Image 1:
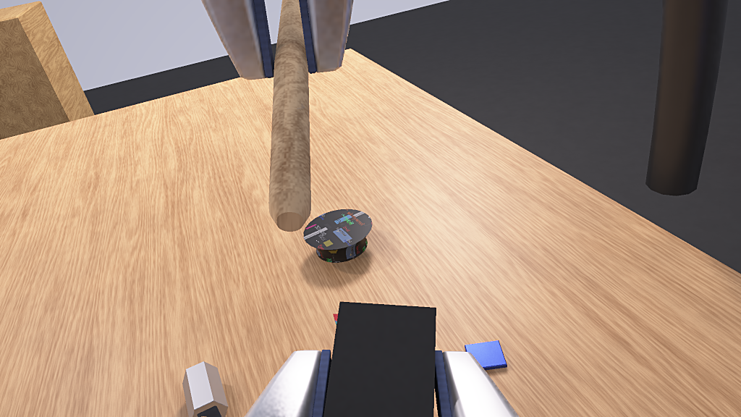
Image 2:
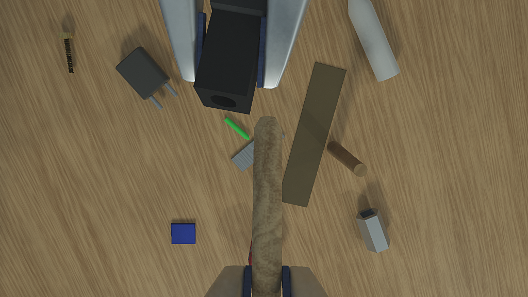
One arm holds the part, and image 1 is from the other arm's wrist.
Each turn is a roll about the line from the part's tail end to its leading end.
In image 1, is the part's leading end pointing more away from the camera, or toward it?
Toward

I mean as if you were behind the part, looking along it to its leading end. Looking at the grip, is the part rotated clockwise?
No

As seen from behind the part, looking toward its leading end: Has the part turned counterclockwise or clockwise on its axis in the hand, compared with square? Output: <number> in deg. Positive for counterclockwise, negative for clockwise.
10

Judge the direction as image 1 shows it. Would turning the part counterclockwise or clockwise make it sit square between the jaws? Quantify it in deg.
Counterclockwise, 10 degrees
